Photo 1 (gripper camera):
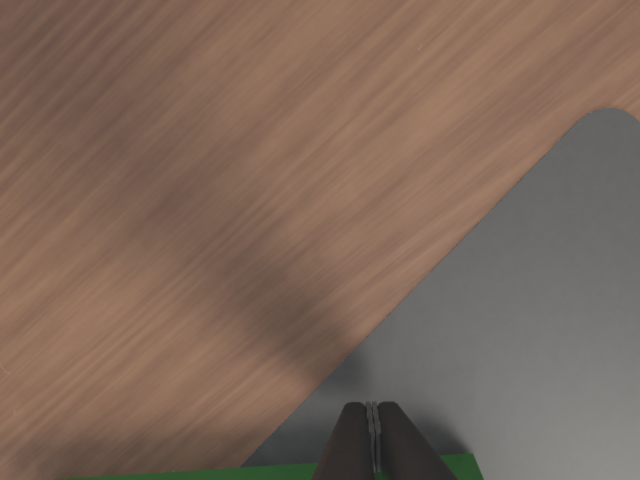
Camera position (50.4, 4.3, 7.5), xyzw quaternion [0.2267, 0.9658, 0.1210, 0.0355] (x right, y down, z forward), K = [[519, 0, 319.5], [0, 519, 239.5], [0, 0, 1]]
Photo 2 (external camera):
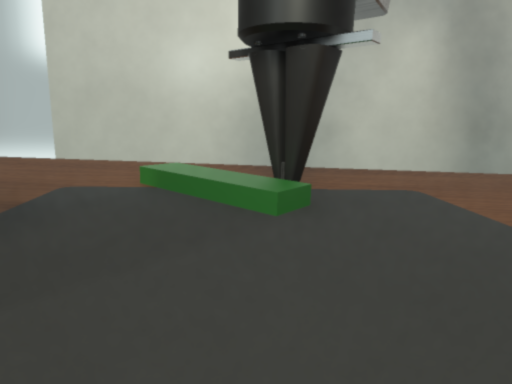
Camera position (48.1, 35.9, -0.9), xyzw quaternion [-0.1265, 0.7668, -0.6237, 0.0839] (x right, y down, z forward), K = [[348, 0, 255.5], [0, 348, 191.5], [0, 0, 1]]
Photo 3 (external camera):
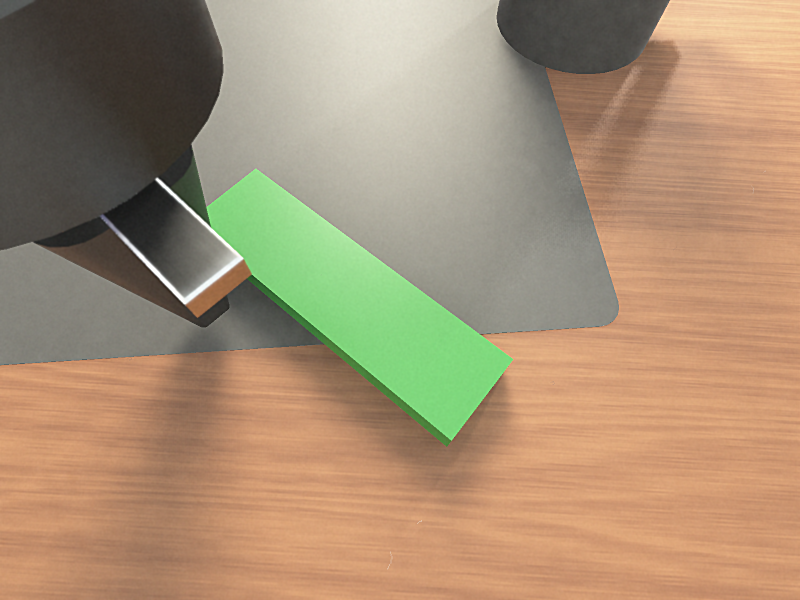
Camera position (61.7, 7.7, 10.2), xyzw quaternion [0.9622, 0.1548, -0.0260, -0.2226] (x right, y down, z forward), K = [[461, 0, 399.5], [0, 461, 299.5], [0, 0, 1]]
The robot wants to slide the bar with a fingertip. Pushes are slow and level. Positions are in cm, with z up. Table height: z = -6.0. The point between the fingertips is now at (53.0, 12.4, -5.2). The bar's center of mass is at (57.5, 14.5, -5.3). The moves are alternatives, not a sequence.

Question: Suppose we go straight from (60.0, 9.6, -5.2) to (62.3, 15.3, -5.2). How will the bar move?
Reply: It slides, and turns counterclockwise by about 35° (seen from above).

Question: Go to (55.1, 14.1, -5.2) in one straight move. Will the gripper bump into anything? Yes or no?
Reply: Yes

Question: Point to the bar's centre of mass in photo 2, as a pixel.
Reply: (216, 183)
